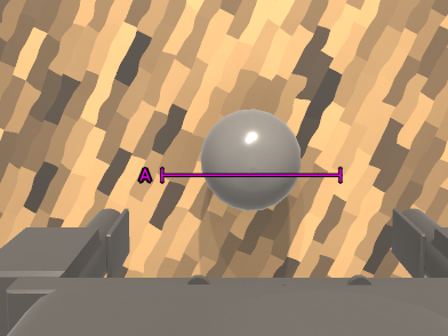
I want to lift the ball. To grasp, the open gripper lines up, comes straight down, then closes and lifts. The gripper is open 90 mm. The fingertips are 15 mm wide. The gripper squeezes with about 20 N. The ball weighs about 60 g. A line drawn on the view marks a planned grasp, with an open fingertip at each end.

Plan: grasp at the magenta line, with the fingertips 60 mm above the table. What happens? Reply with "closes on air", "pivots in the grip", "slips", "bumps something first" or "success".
closes on air
